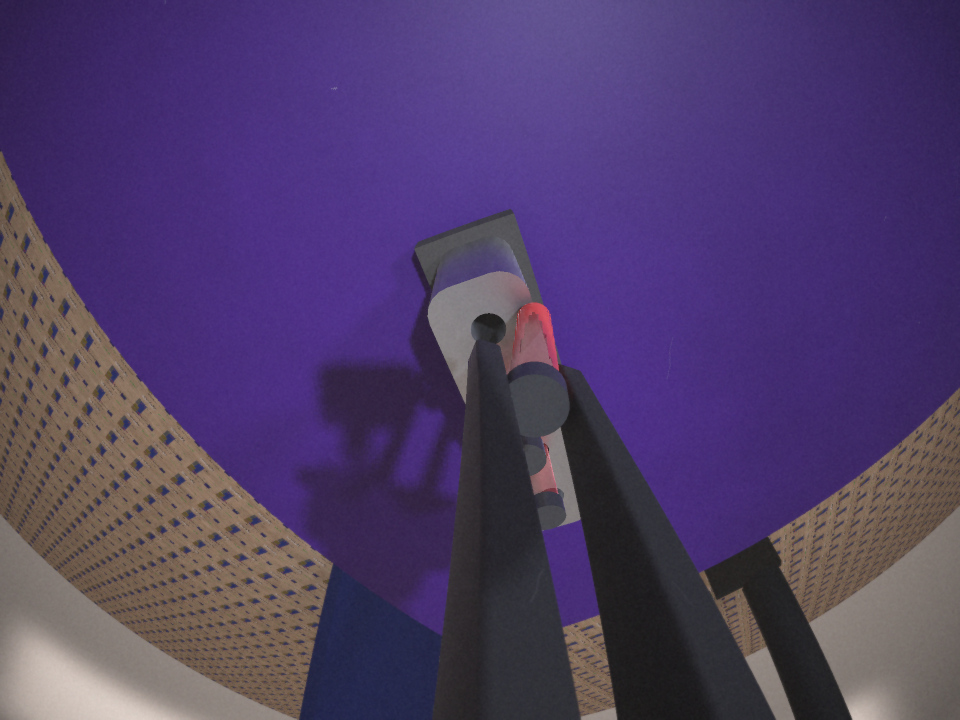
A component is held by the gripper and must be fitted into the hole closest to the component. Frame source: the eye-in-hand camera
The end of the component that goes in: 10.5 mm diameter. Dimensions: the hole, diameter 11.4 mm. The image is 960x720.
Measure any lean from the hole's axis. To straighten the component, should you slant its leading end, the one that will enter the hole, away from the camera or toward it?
toward
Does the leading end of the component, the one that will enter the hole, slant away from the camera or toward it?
away
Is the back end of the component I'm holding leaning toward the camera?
Yes.
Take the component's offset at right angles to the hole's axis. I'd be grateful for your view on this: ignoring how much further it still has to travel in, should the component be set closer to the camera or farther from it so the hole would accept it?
farther
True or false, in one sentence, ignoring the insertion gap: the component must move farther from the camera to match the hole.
True, it must move farther from the camera.
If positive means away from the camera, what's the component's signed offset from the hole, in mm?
-1.8 mm
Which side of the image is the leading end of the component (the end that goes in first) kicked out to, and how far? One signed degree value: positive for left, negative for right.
-6.3°
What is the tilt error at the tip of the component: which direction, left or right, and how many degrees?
Right, 6.3°
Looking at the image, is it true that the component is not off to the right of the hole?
No
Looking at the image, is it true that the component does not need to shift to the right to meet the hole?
Yes
